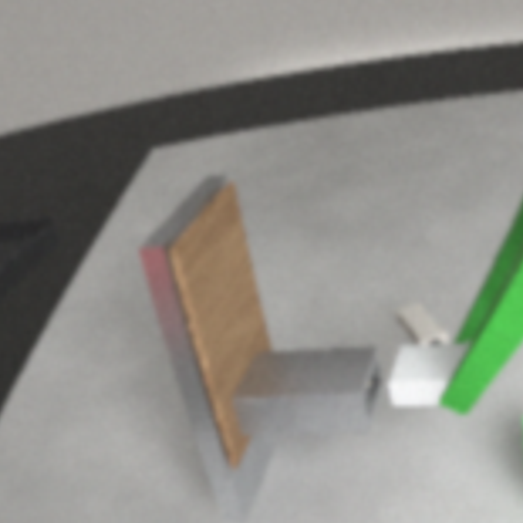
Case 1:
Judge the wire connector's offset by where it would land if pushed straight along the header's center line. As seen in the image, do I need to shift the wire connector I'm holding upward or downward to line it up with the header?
downward
